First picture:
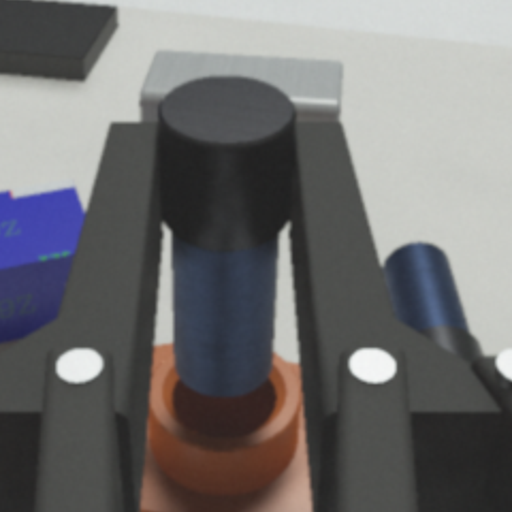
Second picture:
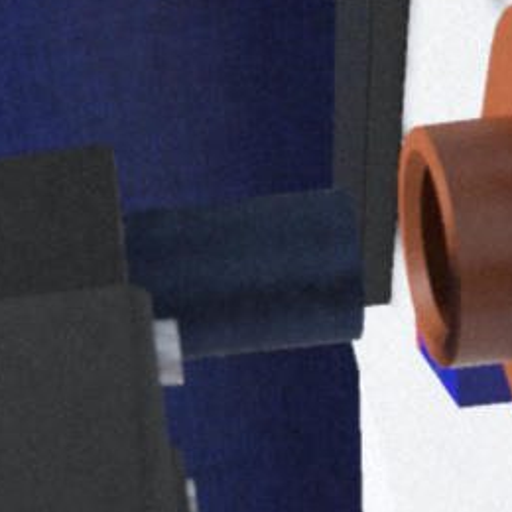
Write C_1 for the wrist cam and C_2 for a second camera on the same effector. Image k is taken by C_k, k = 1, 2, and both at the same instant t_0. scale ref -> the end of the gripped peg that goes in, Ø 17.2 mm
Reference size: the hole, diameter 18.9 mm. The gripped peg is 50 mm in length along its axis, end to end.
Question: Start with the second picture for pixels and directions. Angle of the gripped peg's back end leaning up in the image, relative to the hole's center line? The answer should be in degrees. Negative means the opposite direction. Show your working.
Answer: Leading end at (349, 263)
20 mm back along its center line: (170, 283)
If it were straight, that would be at (170, 285)
The difference has a component of 1.3 px up in the image
At about 8.87 px/mm, that's 1.3 / 8.87 = 0.1 mm
Its back end leans asin(0.1 / 20) = 0° that way
Final answer: 0
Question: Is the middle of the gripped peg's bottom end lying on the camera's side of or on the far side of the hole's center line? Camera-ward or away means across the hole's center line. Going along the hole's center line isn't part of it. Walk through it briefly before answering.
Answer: The second picture: leading end at (349, 263), hole at (425, 247)
The first picture: leading end at (223, 359), hole at (224, 389)
Let g be the gap along the axis, d the offset away from the second picture's camera, and s the offset downward in the second picture
s ≈ 0.8 mm
In the second picture it looks 8.3 mm out along the axis: 0.98 g + 0.2 d = 8.3
In the first picture it looks -0.2 mm across the axis (right is positive): -0.58 d - 0.82 s = -0.2
Solving: g = 8.6 mm, d = -0.8 mm
Final answer: Camera's side
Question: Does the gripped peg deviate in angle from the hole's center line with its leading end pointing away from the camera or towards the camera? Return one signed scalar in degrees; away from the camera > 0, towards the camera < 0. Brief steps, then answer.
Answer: If it were straight, the gripped peg would be seen about 81° from end-on
It's seen about 81° from end-on
Its back end leans 81 - 81 = 0°
Final answer: 0
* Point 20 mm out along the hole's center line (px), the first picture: (224, 305)
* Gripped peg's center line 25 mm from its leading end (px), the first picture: (225, 245)
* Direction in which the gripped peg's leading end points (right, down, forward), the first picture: [-0.01, 0.83, 0.56]
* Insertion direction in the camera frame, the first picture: [0.00, 0.83, 0.56]
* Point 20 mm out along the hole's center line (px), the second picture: (245, 268)
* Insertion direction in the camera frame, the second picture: [0.99, -0.12, -0.08]
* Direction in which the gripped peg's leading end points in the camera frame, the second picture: [0.99, -0.11, -0.08]
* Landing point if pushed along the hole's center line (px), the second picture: (427, 254)
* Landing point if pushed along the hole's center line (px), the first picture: (223, 394)
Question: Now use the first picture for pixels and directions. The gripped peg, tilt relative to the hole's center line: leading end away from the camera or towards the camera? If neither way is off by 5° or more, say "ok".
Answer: ok
